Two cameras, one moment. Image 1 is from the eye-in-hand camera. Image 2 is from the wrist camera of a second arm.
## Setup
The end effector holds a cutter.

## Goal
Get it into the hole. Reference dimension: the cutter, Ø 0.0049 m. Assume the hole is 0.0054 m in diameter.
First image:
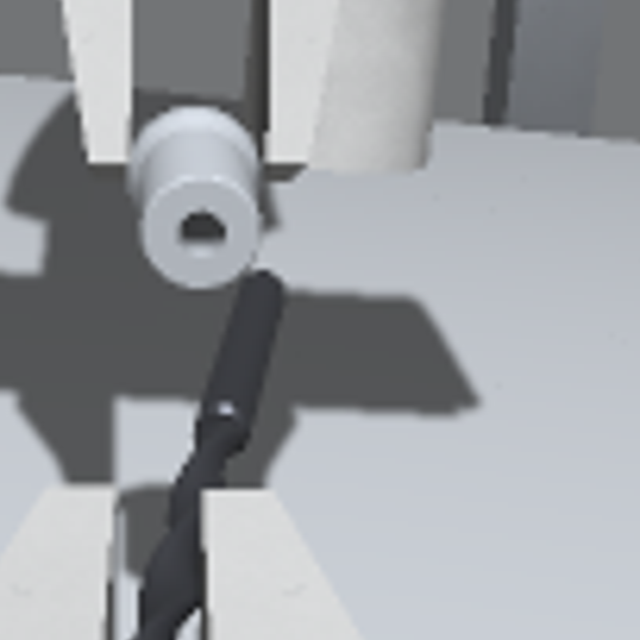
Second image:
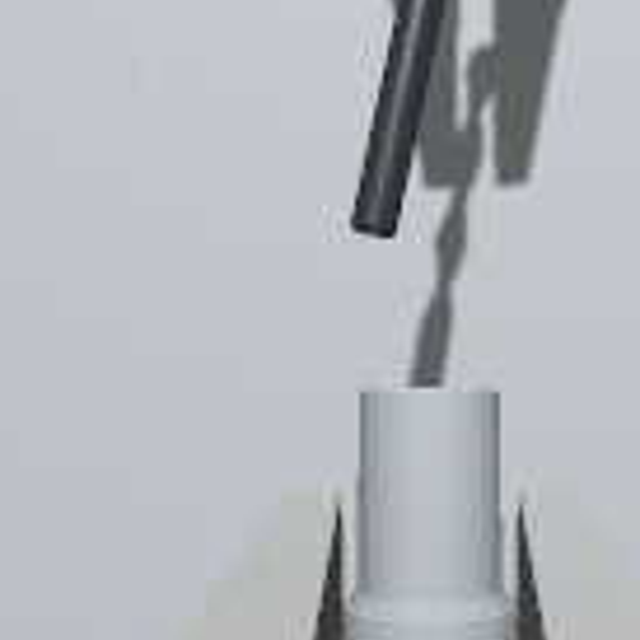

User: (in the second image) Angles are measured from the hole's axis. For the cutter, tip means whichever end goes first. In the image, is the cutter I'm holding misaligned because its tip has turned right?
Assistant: No
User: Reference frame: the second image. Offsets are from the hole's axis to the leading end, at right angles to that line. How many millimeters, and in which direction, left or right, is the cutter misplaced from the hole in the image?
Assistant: 6 mm, left
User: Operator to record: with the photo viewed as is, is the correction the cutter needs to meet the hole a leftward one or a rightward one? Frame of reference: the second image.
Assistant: Rightward
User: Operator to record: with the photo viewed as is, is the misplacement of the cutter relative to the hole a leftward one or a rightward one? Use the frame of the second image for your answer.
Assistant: Leftward
